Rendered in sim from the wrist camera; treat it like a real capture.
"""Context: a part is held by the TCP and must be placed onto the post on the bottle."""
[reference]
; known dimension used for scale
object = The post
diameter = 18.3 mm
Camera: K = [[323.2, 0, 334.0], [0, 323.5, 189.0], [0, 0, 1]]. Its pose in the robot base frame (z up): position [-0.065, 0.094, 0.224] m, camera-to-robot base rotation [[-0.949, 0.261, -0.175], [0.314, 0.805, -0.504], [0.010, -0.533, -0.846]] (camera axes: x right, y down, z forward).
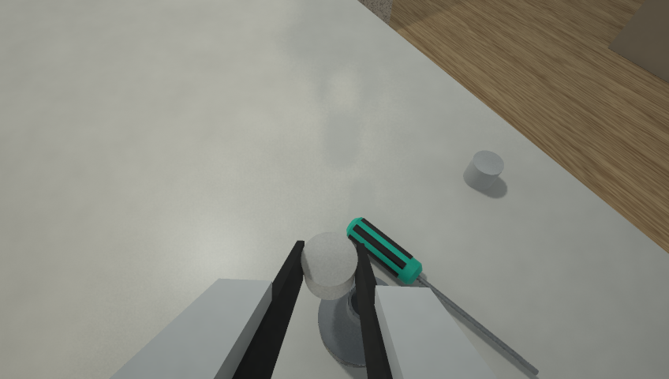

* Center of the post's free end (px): (366,301)
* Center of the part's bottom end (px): (329,274)
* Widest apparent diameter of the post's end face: 39 px
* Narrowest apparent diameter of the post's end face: 37 px
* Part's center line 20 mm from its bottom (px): (329,260)
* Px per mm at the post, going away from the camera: 2.1
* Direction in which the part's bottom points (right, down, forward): [-0.01, 0.53, 0.85]
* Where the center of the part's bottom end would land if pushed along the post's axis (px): (329,280)
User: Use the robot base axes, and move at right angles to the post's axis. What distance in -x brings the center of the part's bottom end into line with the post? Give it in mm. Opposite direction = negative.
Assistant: 14.0
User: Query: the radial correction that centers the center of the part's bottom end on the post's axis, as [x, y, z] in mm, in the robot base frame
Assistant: [-14.0, 15.2, 0.0]
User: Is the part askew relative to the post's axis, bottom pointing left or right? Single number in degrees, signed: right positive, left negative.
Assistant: 0
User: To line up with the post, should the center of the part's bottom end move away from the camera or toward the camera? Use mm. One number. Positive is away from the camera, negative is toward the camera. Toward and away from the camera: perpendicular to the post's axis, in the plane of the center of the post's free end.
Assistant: -6.5
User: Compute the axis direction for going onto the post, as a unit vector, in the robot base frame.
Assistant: [0.00, 0.00, -1.00]
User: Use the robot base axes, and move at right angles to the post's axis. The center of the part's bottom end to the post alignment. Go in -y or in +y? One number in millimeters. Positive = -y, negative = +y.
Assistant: -15.2
